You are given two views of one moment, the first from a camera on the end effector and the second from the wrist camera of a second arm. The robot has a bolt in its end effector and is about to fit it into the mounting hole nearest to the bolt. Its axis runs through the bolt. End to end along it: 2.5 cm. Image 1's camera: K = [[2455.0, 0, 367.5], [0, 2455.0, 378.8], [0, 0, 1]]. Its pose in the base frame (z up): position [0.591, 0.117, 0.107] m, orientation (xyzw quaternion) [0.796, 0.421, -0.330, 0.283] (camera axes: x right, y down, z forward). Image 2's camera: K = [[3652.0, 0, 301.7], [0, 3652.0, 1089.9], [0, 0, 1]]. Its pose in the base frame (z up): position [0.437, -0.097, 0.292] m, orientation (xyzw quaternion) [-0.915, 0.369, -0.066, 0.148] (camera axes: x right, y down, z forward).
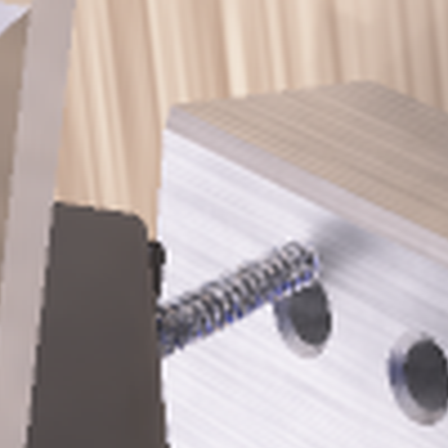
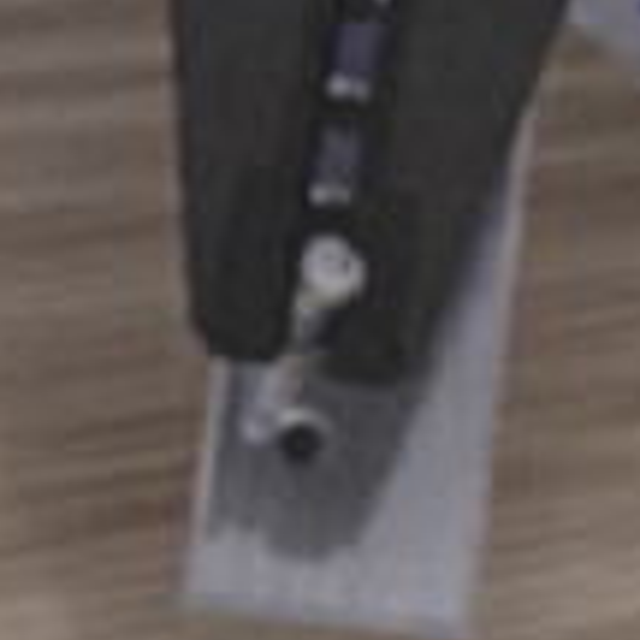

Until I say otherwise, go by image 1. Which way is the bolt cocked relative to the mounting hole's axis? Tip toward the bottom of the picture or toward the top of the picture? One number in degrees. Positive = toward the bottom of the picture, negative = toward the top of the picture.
-14

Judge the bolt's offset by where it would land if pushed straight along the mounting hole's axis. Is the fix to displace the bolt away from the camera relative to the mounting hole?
Yes

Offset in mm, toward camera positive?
2 mm
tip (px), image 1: (305, 259)
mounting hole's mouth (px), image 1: (301, 313)
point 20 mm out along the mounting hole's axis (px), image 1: (18, 369)
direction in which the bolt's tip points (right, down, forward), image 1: [0.72, -0.40, 0.56]
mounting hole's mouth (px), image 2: (300, 438)
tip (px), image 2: (258, 427)
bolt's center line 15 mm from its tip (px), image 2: (302, 332)
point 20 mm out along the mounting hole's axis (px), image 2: (303, 315)
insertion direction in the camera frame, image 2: [-0.01, 0.32, 0.95]
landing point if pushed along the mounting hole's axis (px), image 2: (258, 430)
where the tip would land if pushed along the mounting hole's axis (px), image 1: (311, 258)

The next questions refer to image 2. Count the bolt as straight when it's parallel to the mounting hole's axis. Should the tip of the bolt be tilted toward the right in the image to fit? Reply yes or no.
yes

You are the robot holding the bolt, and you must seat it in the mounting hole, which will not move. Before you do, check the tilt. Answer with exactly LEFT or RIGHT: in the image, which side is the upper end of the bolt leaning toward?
RIGHT
